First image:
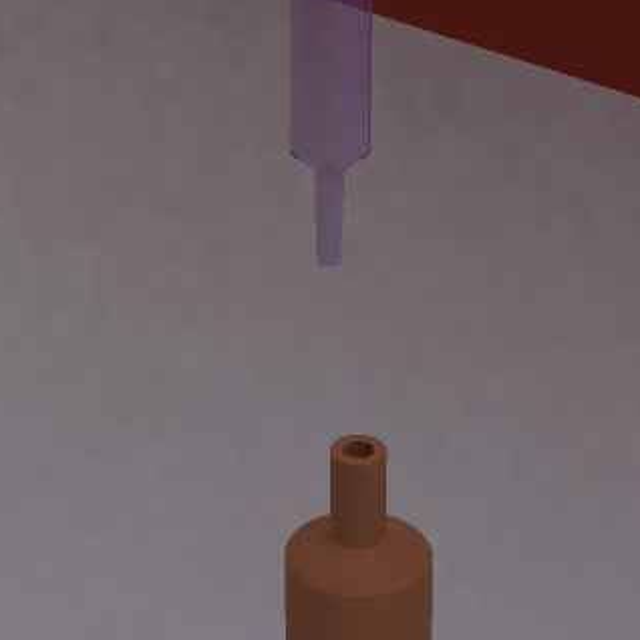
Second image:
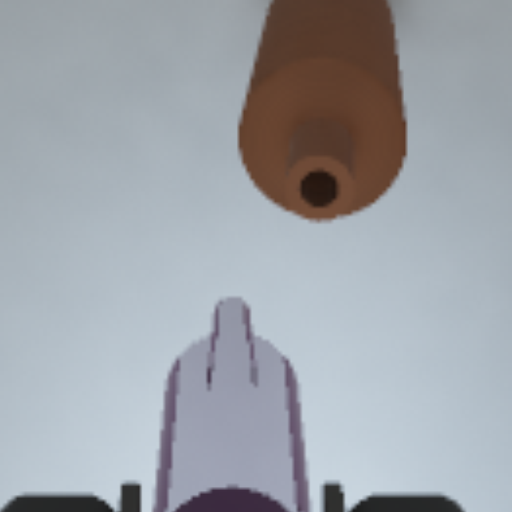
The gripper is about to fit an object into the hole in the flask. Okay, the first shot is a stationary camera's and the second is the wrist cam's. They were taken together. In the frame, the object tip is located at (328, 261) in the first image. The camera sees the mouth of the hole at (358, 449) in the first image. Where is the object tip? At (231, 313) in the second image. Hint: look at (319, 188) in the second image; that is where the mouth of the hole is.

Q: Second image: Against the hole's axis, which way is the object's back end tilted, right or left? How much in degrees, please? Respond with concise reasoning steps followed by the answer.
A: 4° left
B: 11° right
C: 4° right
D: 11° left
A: Tip at (231, 313)
20 mm back along its center line: (231, 422)
If it were straight, that would be at (209, 431)
The difference has a component of 20.9 px right
At about 13.65 px/mm, that's 20.9 / 13.65 = 1.5 mm
Its back end leans asin(1.5 / 20) = 4° that way, so its tip points left
So: C
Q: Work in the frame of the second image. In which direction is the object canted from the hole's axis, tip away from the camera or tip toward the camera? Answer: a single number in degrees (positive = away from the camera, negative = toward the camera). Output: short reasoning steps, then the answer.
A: If it were straight, the object would be seen about 25° from end-on
It's seen about 23° from end-on
Its back end leans 25 - 23 = 2° toward the camera, so its tip points away from the camera
So: 2
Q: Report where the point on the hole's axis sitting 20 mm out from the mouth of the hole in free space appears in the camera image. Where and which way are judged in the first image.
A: (358, 322)
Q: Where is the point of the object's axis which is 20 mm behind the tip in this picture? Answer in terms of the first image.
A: (329, 116)
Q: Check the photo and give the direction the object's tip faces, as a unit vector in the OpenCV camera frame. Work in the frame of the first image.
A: [0.06, 0.92, 0.40]
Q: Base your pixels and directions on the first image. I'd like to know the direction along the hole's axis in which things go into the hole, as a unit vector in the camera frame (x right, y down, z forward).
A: [0.08, 0.88, 0.47]
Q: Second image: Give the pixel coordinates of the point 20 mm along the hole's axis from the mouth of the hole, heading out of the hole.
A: (314, 261)
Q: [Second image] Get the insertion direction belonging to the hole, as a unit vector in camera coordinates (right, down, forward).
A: [0.08, -0.20, 0.98]
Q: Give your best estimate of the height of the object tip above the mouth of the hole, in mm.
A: 32.6
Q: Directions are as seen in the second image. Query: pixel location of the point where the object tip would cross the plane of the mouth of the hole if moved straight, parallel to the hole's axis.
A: (256, 184)
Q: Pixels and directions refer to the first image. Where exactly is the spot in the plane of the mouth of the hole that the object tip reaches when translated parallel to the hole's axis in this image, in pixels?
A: (329, 472)
